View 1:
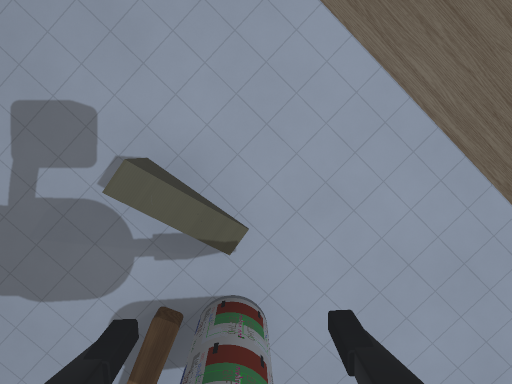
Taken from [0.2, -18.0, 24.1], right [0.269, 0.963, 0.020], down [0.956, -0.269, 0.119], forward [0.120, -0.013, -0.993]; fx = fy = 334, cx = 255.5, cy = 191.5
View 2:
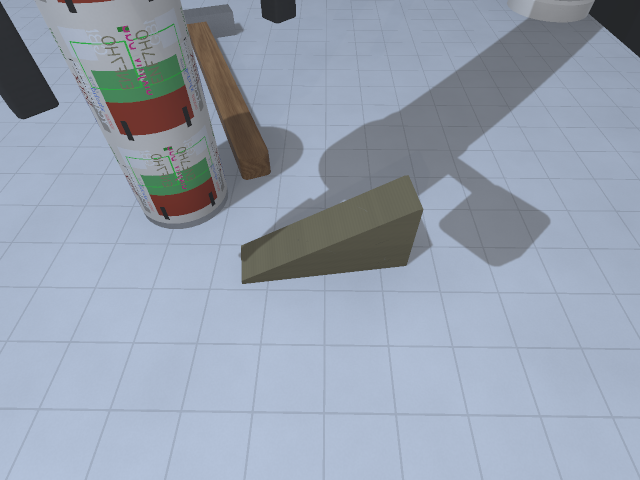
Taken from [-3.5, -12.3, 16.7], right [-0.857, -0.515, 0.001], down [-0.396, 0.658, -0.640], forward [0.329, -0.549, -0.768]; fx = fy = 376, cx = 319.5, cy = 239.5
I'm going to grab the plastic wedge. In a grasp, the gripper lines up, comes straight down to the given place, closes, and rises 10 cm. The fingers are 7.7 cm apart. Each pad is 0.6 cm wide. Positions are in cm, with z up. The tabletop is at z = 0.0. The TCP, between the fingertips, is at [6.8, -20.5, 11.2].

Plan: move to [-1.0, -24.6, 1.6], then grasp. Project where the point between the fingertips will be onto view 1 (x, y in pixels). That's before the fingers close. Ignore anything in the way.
[149, 160]

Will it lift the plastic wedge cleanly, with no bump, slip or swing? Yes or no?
No

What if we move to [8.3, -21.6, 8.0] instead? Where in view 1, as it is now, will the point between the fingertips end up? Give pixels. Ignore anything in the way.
[224, 323]

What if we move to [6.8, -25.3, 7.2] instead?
[150, 309]

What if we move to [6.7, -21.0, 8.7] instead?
[226, 297]

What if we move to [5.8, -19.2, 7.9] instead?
[256, 265]

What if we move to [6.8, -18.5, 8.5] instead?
[276, 284]

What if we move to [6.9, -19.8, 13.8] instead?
[252, 361]

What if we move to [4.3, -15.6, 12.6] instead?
[346, 243]
